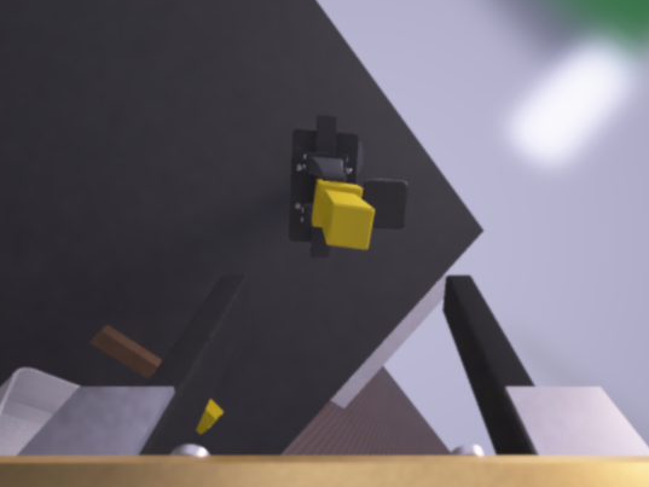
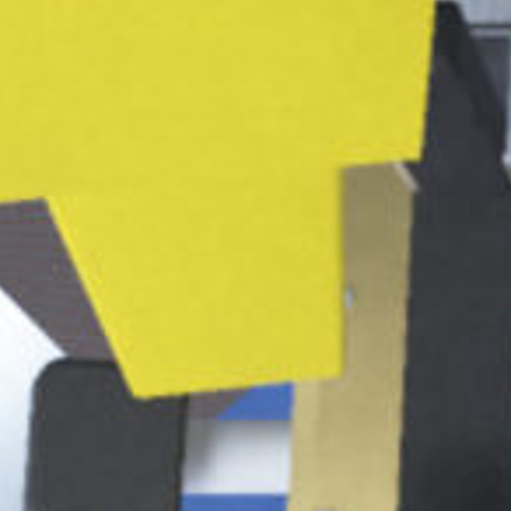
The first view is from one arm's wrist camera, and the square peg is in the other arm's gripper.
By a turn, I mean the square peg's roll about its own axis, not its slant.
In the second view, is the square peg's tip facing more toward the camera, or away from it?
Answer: away
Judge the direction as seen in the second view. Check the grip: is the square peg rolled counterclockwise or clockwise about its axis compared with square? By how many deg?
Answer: 5° counterclockwise
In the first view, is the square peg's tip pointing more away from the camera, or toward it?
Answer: toward
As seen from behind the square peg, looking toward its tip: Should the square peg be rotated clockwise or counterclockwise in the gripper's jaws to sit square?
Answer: clockwise
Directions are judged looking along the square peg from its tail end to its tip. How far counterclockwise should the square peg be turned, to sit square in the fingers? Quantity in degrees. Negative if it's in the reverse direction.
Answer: -5
